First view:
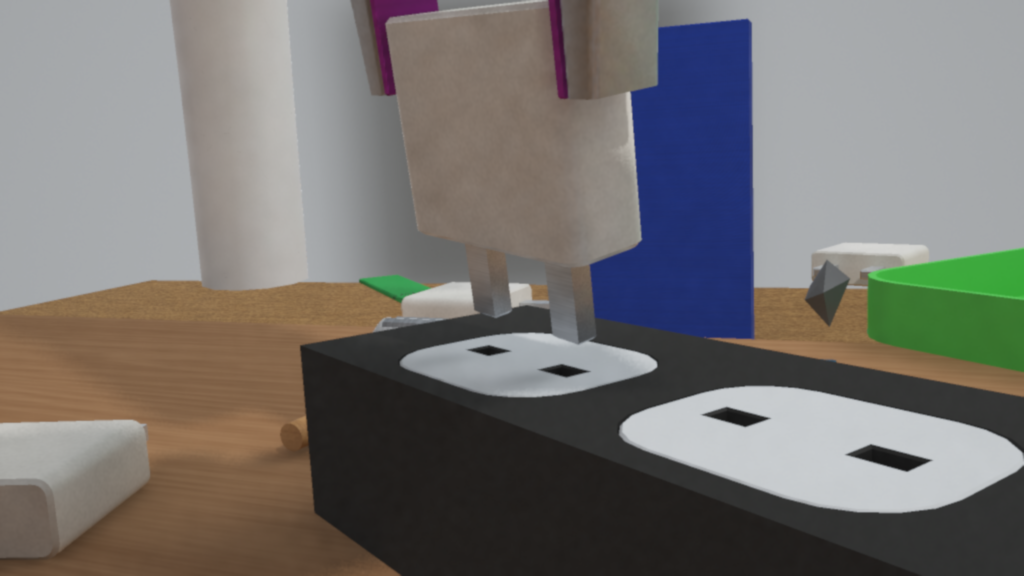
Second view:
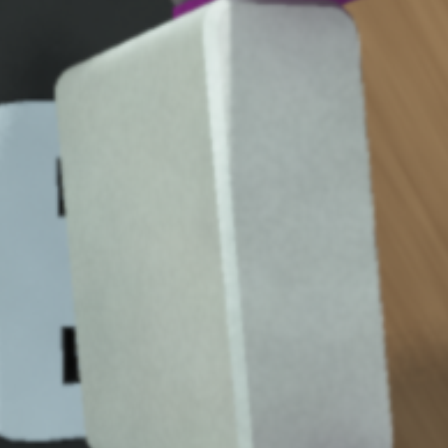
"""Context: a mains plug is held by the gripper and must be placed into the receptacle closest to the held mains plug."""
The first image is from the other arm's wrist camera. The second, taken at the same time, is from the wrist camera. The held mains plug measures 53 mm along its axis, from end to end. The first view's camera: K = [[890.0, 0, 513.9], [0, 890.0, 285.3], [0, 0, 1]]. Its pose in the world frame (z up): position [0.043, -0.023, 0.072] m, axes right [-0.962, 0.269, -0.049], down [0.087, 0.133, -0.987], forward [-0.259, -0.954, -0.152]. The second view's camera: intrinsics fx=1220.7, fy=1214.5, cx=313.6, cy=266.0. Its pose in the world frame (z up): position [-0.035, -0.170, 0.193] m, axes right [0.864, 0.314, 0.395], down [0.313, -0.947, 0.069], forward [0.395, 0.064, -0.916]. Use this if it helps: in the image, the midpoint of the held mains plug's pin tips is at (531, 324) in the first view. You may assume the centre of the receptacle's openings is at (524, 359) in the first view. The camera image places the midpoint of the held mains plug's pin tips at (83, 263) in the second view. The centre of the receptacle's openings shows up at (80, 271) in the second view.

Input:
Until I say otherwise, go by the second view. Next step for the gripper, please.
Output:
Swing the mains plug's back end 9 degrees left and 5 degrees down in the image, pivoting on its tip. Turn it 2 degrees clockwise, as seen from its back end. Shift the mains plug 1.0 mm right and 1.4 mm down in the image. Then slide it straight in.
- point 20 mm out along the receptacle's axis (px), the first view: (518, 247)
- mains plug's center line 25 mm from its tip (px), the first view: (515, 184)
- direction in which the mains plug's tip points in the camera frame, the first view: [0.12, 0.94, 0.31]
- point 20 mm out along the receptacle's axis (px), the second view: (118, 283)
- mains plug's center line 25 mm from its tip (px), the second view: (168, 256)
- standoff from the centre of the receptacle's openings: 6.3 mm
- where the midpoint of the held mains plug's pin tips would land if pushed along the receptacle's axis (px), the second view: (72, 260)
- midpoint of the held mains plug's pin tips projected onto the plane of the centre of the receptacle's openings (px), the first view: (533, 360)
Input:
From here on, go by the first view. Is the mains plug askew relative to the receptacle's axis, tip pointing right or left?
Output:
right
